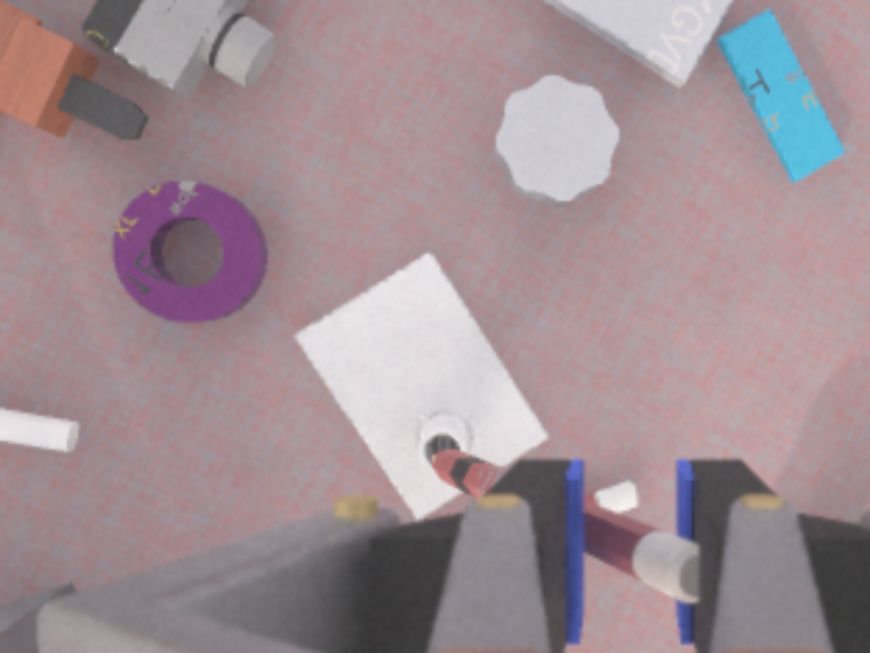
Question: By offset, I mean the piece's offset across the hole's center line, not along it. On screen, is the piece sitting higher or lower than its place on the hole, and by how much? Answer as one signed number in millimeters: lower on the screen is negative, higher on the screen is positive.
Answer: +2 mm

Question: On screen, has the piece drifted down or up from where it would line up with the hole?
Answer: Up

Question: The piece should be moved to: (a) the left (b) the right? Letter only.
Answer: b

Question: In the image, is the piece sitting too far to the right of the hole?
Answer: No

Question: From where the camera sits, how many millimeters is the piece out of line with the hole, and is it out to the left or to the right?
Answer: 2 mm, to the left

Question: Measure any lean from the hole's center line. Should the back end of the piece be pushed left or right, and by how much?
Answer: Left, 18°

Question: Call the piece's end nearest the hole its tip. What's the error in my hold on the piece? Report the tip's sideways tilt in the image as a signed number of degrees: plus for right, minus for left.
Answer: -18°
